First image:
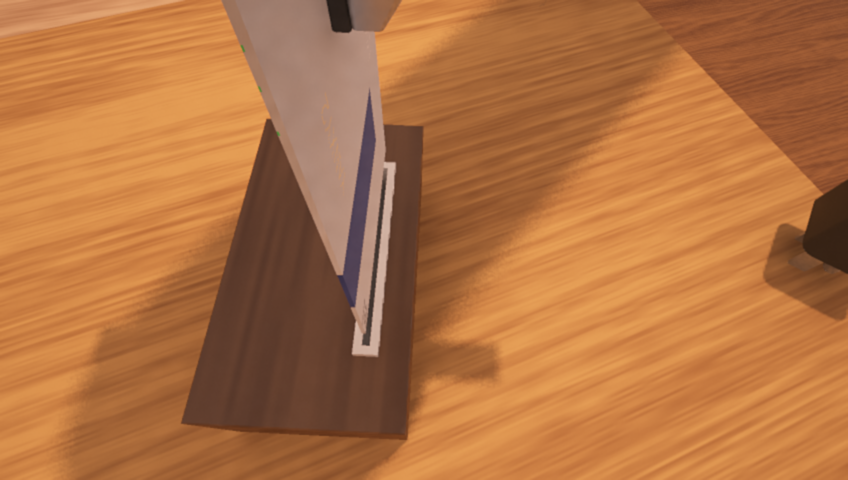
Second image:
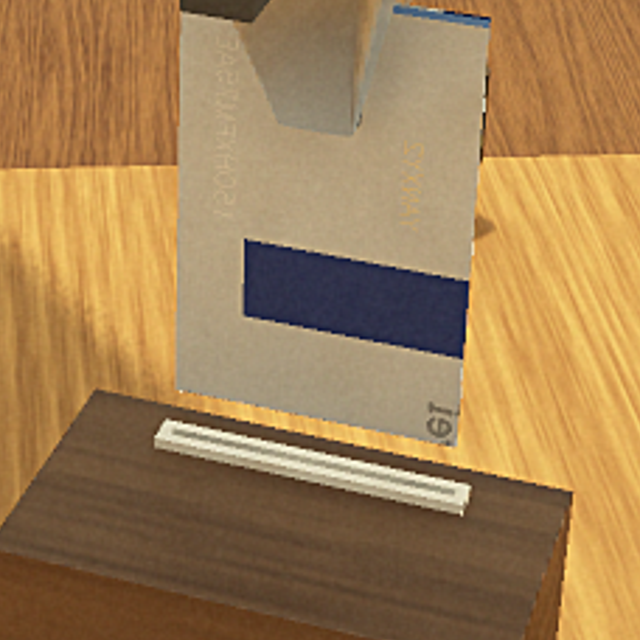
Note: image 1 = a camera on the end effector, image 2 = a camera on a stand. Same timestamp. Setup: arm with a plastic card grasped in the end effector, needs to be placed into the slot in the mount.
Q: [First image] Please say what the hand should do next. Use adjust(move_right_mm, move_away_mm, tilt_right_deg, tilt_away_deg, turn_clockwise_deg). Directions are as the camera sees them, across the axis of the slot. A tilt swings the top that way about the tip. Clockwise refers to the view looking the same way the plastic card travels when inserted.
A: adjust(-0.4, 0.1, 0, 0, 0)
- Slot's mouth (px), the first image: (376, 247)
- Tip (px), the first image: (374, 231)
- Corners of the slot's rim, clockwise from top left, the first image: (381, 168), (387, 168), (369, 344), (361, 344)
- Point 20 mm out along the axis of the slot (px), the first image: (369, 210)
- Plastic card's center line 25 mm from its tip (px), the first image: (365, 174)
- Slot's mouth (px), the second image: (310, 461)
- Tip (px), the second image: (313, 417)
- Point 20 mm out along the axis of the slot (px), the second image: (315, 371)
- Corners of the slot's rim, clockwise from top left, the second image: (174, 428), (455, 489), (452, 495), (170, 434)
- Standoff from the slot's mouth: 9.5 mm
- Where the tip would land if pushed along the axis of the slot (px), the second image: (311, 460)
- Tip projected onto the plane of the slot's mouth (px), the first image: (377, 247)
